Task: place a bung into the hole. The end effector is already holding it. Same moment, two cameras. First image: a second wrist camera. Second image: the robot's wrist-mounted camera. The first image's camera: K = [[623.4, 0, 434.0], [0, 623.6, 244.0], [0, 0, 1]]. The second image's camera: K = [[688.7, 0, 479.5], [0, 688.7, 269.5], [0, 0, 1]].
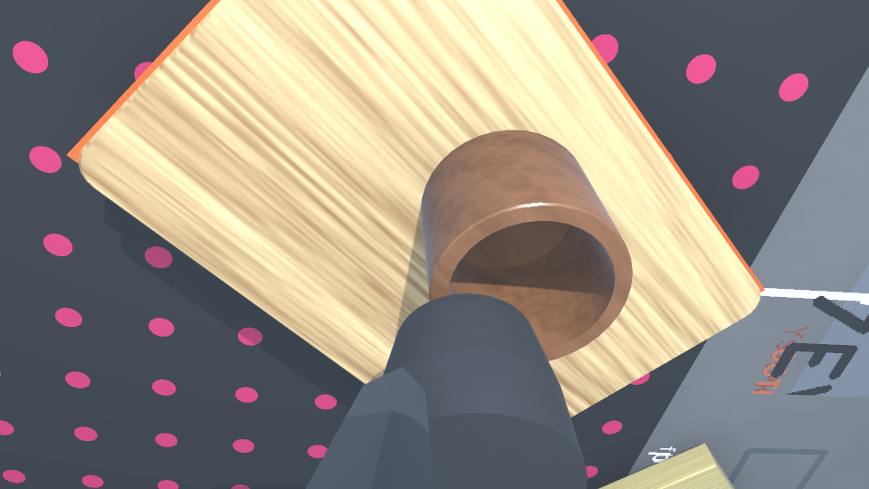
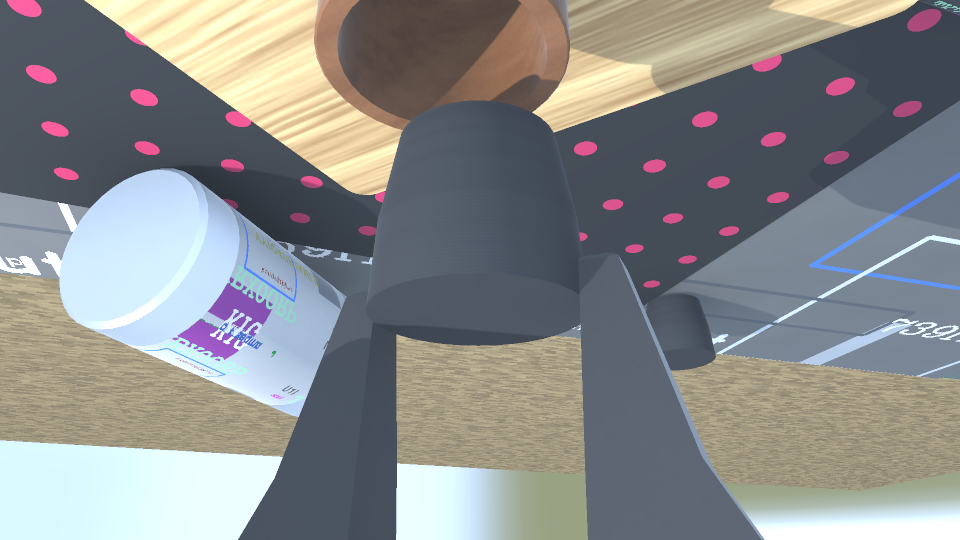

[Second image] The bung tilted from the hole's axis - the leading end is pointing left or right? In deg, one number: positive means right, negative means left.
0
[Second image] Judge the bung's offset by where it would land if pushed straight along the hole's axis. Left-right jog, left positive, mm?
6.1 mm
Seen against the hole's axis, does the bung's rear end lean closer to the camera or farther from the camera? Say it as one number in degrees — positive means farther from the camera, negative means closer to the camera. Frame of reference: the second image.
4
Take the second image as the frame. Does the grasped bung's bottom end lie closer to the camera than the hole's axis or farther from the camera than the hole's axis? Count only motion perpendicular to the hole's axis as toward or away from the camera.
farther
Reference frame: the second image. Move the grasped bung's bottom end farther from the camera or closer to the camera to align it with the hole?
closer
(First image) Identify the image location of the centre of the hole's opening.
(531,292)
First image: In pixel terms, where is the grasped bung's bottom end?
(465,347)
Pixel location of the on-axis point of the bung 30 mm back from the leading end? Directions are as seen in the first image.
(473,482)
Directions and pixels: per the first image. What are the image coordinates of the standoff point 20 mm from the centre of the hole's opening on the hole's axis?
(554,364)
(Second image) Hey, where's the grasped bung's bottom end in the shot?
(477,147)
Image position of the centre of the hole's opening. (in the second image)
(442,59)
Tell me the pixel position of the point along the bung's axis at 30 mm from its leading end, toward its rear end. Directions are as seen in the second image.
(477,308)
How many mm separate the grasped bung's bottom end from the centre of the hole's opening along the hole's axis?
6.4 mm
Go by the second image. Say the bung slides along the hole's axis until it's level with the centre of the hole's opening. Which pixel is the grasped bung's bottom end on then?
(477,119)
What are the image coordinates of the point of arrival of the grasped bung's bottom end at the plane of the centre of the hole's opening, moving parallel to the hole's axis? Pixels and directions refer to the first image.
(461,326)
